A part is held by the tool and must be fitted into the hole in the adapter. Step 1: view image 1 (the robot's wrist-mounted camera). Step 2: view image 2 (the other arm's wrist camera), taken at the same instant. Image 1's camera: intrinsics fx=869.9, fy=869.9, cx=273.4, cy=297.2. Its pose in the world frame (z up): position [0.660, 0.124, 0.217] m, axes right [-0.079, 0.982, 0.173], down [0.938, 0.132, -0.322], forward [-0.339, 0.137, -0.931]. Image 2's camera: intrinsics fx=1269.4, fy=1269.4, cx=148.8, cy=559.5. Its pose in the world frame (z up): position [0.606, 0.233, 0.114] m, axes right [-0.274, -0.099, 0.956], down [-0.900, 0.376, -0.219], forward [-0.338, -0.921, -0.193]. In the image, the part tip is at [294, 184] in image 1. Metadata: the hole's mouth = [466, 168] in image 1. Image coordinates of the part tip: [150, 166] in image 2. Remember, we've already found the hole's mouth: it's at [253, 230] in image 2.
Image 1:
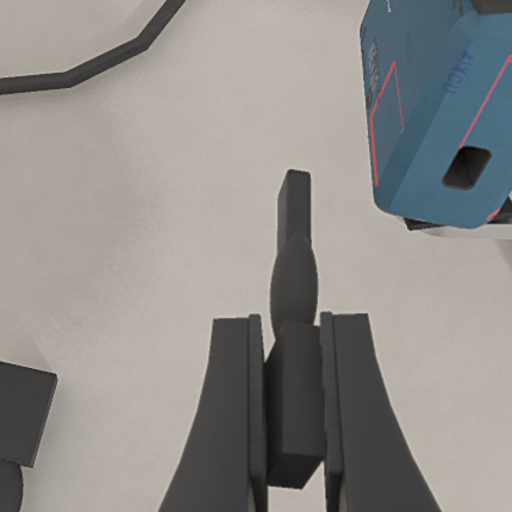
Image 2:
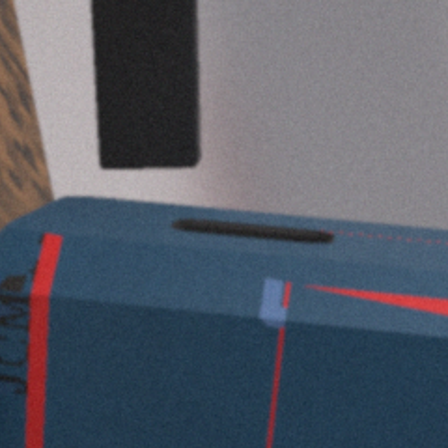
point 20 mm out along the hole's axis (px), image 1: [485, 272]
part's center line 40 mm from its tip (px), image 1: [293, 434]
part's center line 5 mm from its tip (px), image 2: [147, 89]
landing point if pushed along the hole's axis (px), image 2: [150, 173]
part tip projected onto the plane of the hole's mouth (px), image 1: [294, 182]
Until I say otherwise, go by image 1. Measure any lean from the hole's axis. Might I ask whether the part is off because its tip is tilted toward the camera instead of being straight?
Yes
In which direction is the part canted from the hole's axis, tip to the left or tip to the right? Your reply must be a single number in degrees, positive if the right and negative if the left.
1.1
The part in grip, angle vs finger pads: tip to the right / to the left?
right
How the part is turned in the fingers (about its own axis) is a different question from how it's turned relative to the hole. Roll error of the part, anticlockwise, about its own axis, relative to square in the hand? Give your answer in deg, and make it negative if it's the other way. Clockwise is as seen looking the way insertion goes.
-15.1
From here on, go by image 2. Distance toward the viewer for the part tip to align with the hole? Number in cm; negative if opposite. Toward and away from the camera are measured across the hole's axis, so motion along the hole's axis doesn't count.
2.42
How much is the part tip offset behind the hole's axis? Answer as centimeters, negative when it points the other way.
2.42
